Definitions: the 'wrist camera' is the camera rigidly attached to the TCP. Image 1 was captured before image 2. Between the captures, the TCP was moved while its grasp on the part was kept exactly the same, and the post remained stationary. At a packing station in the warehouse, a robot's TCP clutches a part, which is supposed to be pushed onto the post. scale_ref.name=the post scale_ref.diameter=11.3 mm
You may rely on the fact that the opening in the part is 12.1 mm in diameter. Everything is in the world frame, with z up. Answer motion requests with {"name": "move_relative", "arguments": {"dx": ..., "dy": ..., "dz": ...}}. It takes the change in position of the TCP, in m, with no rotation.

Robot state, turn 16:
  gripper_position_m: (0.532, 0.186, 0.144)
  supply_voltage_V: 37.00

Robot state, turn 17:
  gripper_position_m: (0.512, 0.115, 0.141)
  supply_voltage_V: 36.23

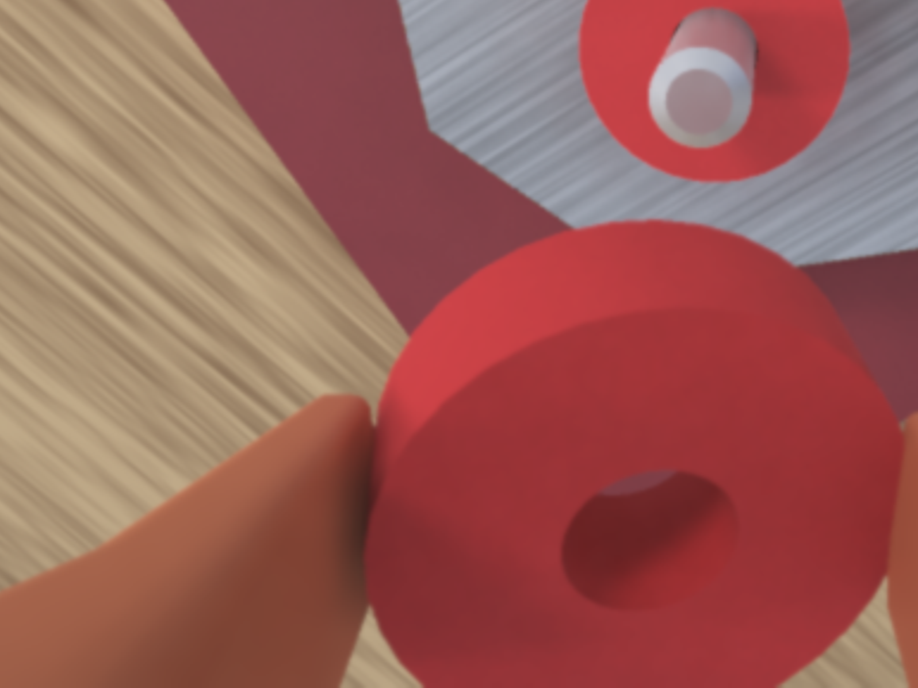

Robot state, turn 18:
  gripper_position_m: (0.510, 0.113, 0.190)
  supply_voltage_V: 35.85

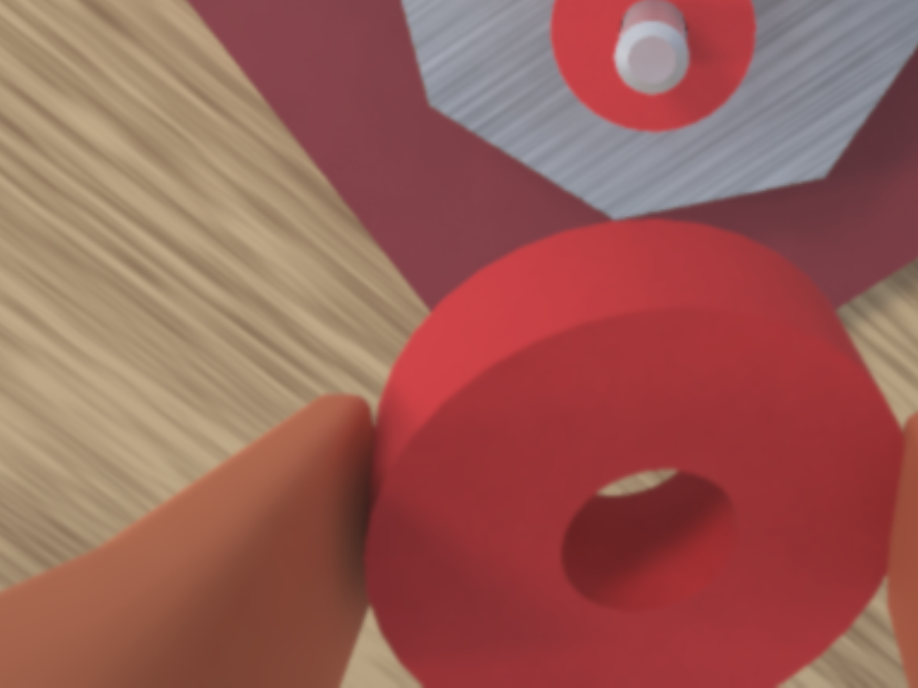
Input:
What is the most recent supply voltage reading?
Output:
35.85 V
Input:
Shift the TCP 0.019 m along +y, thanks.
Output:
{"name": "move_relative", "arguments": {"dx": 0.000, "dy": 0.019, "dz": 0.000}}
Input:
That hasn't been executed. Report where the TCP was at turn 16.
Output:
(0.532, 0.186, 0.144)
